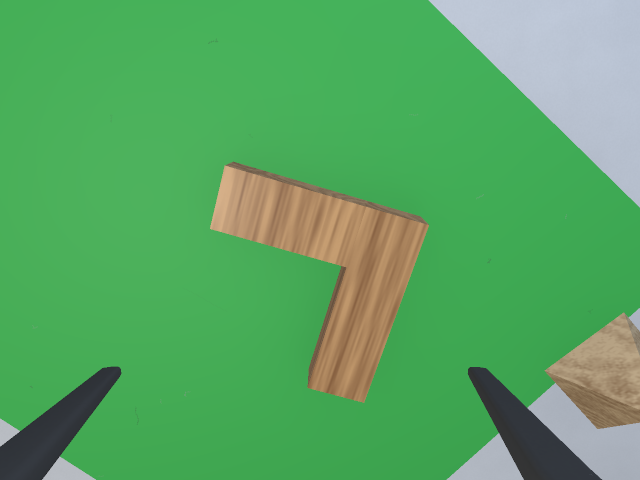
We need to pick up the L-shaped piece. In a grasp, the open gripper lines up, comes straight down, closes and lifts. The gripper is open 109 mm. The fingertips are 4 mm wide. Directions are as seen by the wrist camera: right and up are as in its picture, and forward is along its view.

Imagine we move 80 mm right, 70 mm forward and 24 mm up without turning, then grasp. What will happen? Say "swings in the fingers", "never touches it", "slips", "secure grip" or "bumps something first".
bumps something first

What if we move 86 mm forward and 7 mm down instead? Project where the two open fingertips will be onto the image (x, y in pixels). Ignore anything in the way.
(196, 335) and (411, 335)

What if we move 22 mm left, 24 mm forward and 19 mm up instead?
(90, 301) and (386, 300)

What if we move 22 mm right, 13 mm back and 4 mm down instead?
(176, 400) and (559, 401)
